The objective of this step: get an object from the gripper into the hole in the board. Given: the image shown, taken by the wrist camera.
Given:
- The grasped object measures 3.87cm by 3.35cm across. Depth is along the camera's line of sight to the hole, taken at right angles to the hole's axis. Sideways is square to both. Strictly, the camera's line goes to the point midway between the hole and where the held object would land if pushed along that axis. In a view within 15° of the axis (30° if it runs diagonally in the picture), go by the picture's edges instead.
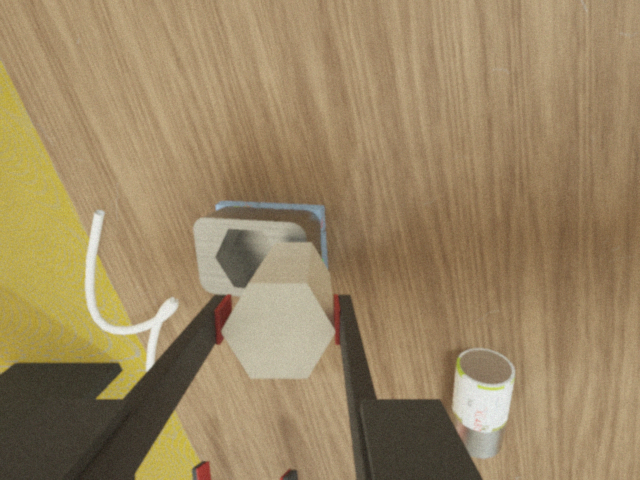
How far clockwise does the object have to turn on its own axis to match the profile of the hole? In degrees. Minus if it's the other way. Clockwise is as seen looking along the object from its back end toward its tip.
0
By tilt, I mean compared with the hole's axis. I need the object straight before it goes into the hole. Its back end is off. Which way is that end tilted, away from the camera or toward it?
Toward the camera.
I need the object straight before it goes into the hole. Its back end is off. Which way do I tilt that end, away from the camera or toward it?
Away from the camera.
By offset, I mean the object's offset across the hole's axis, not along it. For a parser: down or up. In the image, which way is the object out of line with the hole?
down
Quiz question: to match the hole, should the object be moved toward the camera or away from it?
Away from it
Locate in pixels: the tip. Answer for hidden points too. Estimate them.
(293, 273)
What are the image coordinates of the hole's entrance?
(247, 260)
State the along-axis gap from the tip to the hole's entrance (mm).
8.2 mm
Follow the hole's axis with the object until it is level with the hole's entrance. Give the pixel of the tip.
(298, 267)
